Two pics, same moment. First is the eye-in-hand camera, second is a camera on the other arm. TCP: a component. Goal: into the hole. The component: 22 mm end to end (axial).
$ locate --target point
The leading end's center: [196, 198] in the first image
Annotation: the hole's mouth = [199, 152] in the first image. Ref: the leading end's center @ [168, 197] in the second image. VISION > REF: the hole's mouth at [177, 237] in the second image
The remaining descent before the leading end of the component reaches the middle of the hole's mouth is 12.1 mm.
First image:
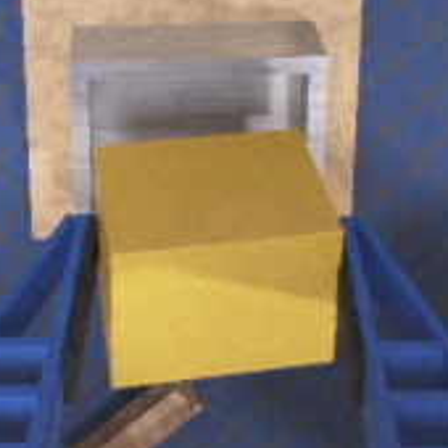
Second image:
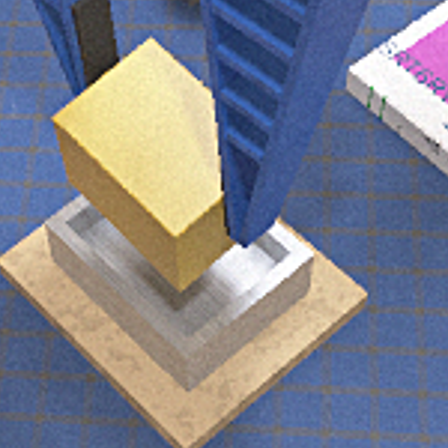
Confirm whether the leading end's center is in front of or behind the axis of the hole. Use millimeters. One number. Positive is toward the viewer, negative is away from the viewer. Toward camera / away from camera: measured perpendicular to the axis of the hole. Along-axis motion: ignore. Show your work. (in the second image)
The second image: leading end at [168, 197], hole at [177, 237]
The first image: leading end at [196, 198], hole at [199, 152]
Let g be the gap along the axis, d the offset away from the second image's camera, and s the offset to the right in the second image
s ≈ -1.1 mm
In the second image it looks 7.0 mm out along the axis: 0.54 g + 0.84 d = 7.0
In the first image it looks 6.3 mm out along the axis: 0.5 g - 0.63 d - 0.6 s = 6.3
Solving: g = 12.0 mm, d = 0.6 mm
Answer: -0.6
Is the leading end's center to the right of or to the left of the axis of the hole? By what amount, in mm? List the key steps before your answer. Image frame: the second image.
Leading end at [168, 197], hole at [177, 237]
Gap along the axis ≈ 12.1 mm
Pushed straight in, it lands at [170, 235]
Its miss has a component of 6.0 px to the left
Scale that way ≈ 5.58 px/mm
Offset = 6.0 / 5.58 = 1.1 mm
Answer: 1.1 mm left
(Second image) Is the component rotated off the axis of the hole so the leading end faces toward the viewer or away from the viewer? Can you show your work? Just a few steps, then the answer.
If it were straight, the component would be seen about 35° from end-on
It's seen about 26° from end-on
Its rear end leans 35 - 26 = 9° toward the viewer, so its leading end points away from the viewer
Answer: Away
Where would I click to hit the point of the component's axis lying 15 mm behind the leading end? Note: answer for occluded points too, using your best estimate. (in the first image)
[216, 271]
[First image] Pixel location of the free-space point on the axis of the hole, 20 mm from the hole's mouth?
[208, 227]
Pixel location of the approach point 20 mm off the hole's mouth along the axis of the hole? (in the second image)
[173, 172]
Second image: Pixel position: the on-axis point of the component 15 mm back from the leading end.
[164, 156]
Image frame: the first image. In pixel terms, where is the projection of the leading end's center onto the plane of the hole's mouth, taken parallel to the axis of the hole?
[191, 155]
